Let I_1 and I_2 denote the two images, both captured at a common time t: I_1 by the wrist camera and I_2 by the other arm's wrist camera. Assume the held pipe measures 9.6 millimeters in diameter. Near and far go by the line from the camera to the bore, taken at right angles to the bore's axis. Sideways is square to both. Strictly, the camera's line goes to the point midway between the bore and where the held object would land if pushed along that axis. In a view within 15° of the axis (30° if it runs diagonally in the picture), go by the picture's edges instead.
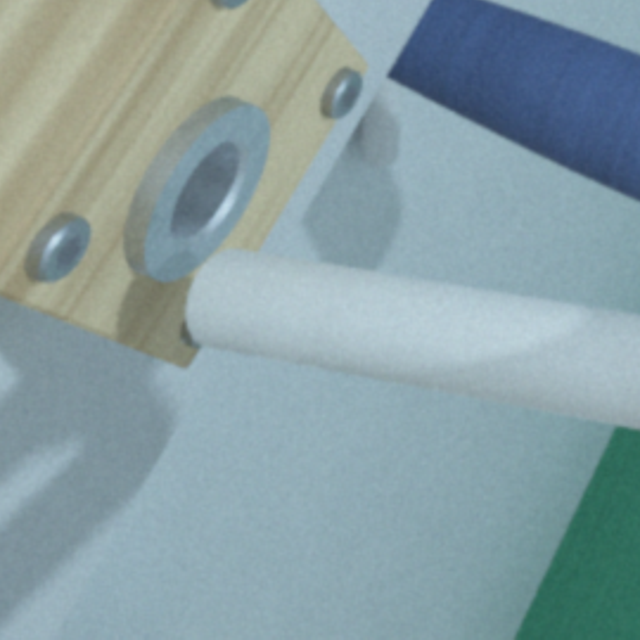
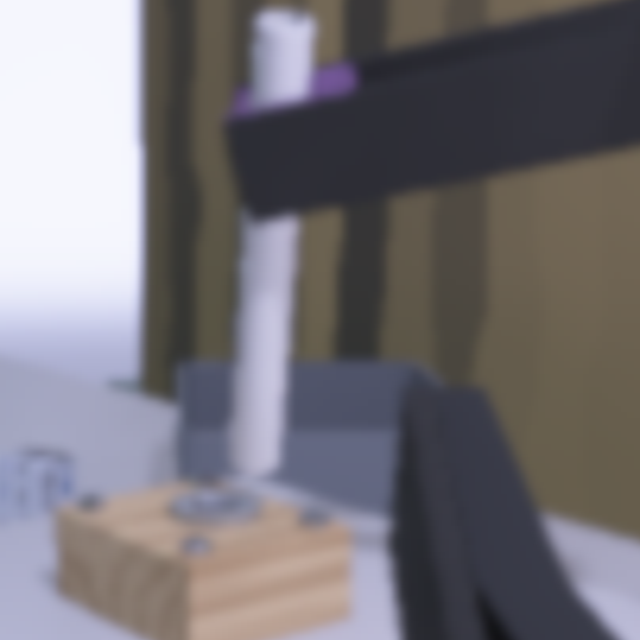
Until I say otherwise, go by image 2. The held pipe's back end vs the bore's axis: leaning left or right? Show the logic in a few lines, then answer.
Tip at (254,461)
50 mm back along its center line: (269,238)
If it were straight, that would be at (254,214)
The difference has a component of 13.2 px right
At about 5.25 px/mm, that's 13.2 / 5.25 = 2.5 mm
Its back end leans asin(2.5 / 50) = 3° that way, so its tip points left
Final answer: right
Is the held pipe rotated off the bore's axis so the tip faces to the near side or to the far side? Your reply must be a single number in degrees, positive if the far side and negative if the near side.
21
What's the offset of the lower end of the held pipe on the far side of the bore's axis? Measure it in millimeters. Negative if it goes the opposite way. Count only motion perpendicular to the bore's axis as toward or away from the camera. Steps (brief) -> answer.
Image 2: tip at (254,461), bore at (216,502)
Image 1: tip at (223,297), bore at (210,192)
Let g be the gap along the axis, d the offset away from image 2's camera, and s the offset to the right in image 2
s ≈ 7.6 mm
In image 2 it looks 8.4 mm out along the axis: 0.96 g + 0.27 d = 8.4
In image 1 it looks 8.5 mm across the axis (down is positive): 0.68 d + 0.74 s = 8.5
Solving: g = 7.6 mm, d = 4.2 mm
Final answer: 4.2
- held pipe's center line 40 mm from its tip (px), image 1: (580,360)
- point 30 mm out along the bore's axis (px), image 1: (472,308)
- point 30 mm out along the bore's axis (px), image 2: (216,355)
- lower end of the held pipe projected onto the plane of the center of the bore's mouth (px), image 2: (254,497)
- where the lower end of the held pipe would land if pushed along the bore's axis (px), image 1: (156,268)
